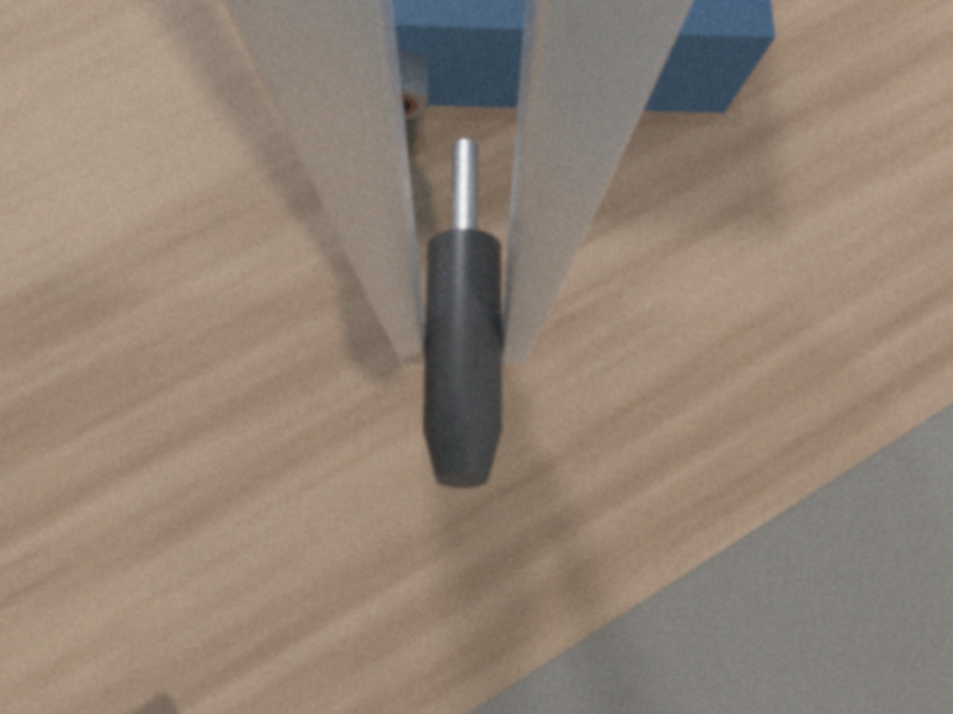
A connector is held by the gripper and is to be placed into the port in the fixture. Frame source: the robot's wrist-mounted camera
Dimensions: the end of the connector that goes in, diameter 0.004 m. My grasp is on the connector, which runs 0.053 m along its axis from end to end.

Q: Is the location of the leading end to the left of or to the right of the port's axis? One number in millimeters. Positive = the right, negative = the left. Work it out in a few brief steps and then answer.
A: Leading end at [465, 144], port at [396, 105]
Gap along the axis ≈ 7.6 mm
Pushed straight in, it lands at [463, 99]
Its miss has a component of 67.0 px to the right
Scale that way ≈ 6.5 px/mm
Offset = 67.0 / 6.5 = 10.3 mm
So: 10.3
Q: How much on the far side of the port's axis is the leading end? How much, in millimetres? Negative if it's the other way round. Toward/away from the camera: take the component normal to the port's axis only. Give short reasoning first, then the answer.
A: Leading end at [465, 144], port at [396, 105]
Gap along the axis ≈ 7.6 mm
Pushed straight in, it lands at [463, 99]
Its miss has a component of 4.5 px nearer to the camera
Scale that way ≈ 3.36 px/mm
Offset = 4.5 / 3.36 = 1.3 mm
So: -1.3
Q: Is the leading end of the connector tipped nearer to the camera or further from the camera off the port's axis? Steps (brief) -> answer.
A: If it were straight, the connector would be seen about 62° from end-on
It's seen about 54° from end-on
Its rear end leans 62 - 54 = 8° nearer to the camera, so its leading end points further from the camera
So: Further
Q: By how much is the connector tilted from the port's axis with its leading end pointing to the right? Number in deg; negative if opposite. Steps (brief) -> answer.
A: Leading end at [465, 144]
50 mm back along its center line: [462, 455]
If it were straight, that would be at [476, 468]
The difference has a component of 15.5 px to the left
At about 7.3 px/mm, that's 15.5 / 7.3 = 2.1 mm
Its rear end leans asin(2.1 / 50) = 2° that way, so its leading end points to the right
So: 2
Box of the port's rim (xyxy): [382, 98, 411, 112]
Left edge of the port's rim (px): [382, 105]
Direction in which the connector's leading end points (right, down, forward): [0.01, -0.92, 0.38]
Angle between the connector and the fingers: 85°
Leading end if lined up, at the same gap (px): [397, 150]
